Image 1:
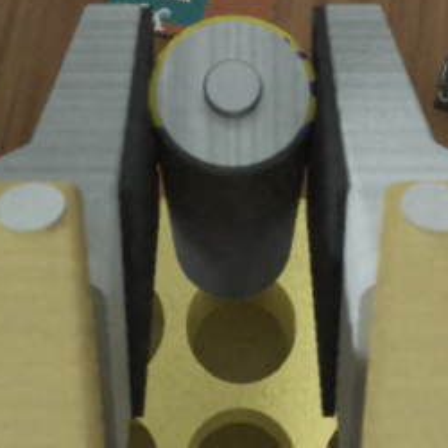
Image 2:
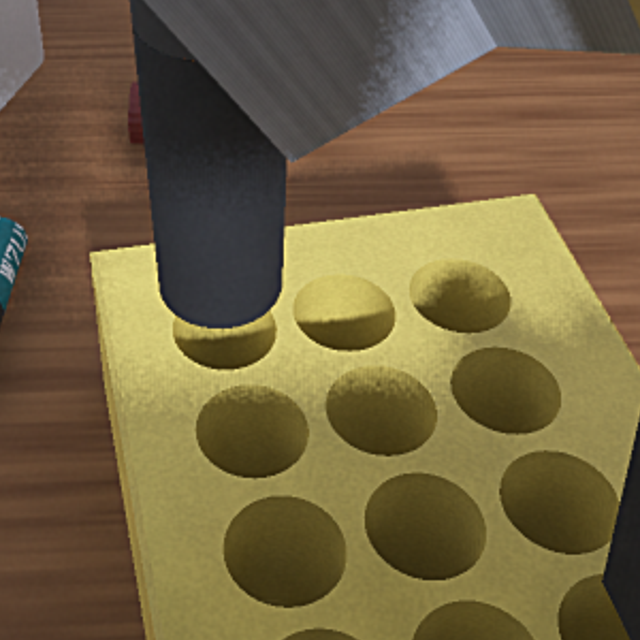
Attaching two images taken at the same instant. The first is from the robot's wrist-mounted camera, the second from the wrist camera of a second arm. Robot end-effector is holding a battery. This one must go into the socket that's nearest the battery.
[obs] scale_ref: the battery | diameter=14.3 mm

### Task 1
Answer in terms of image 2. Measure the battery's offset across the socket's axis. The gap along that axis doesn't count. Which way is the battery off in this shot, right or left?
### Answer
It's off to the left.
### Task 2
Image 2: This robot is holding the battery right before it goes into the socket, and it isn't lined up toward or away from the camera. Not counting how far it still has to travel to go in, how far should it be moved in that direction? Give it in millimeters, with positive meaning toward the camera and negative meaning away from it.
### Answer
-2.6 mm
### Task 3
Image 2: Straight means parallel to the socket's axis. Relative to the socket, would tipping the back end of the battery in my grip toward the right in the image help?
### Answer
Yes
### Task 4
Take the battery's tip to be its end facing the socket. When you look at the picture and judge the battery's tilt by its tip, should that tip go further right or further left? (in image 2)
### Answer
The tip should go further left.
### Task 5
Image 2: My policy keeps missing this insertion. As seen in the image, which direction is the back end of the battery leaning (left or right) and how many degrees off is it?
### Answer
Left, 2 degrees
